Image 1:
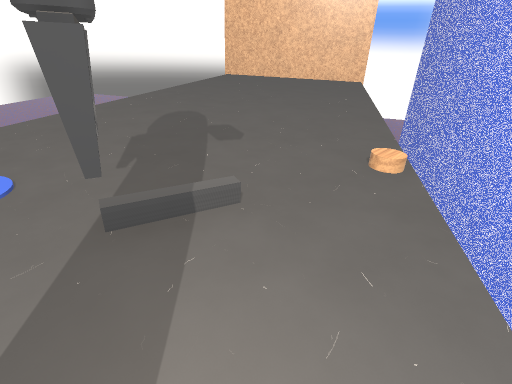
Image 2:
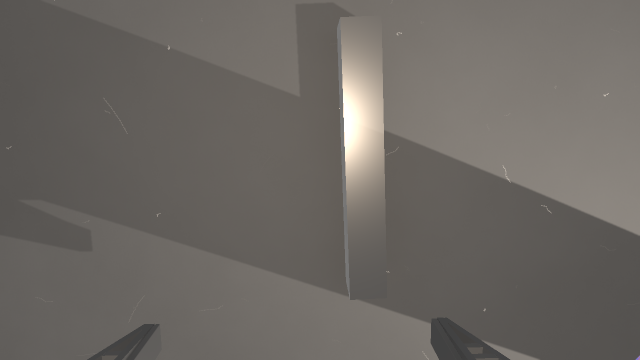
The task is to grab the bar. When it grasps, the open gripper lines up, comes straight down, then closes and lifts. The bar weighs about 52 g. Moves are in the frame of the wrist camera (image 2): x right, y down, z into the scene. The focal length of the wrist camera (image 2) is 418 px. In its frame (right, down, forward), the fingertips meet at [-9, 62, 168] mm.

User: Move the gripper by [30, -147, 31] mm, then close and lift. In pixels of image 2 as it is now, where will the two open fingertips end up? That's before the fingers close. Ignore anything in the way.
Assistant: [249, 2] and [475, 1]

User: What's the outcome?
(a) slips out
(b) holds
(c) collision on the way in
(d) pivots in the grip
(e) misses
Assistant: e
